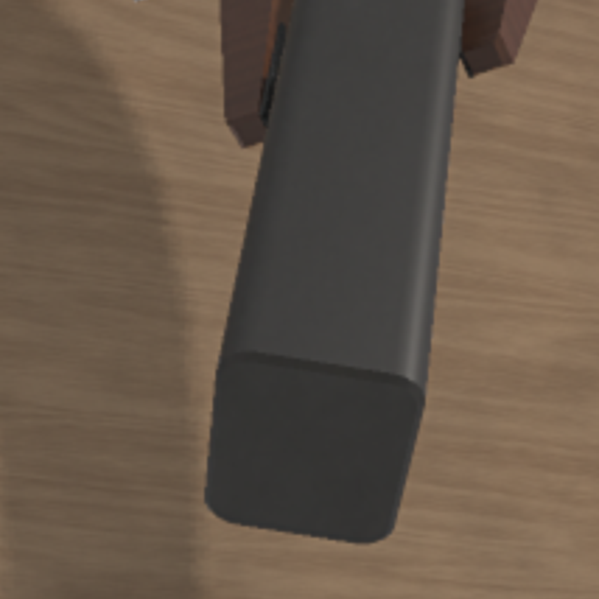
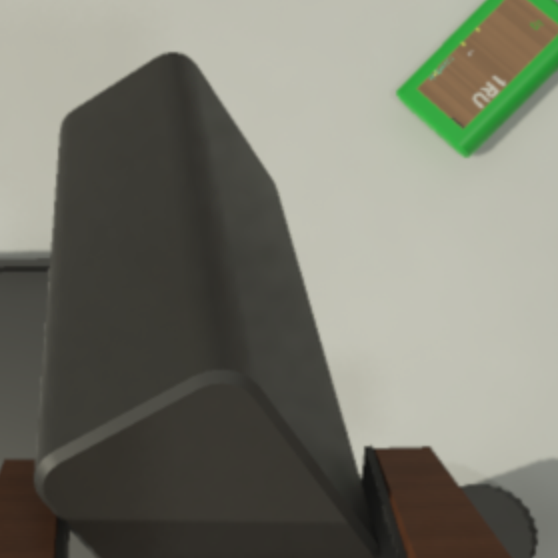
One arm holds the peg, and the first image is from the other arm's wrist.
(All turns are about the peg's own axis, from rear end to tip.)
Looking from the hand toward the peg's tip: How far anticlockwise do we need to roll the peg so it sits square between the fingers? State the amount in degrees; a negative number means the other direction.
-32
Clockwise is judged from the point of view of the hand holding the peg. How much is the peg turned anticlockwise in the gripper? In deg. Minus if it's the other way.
32
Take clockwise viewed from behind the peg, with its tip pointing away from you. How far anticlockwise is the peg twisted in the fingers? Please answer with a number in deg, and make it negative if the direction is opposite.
32
